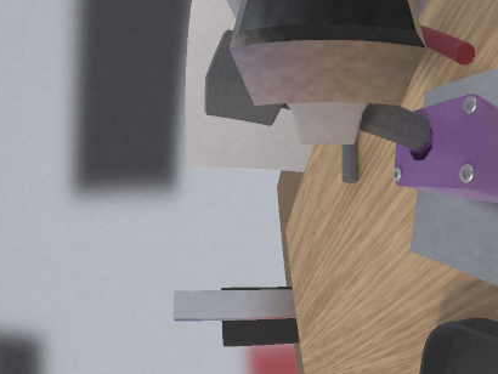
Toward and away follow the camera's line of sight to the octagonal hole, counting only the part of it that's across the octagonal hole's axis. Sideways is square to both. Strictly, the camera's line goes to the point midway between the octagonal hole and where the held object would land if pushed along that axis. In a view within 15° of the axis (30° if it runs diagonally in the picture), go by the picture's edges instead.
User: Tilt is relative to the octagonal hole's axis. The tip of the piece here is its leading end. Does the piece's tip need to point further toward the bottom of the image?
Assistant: No

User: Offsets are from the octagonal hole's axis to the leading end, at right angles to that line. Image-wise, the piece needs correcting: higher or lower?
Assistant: Lower

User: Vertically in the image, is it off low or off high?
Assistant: High
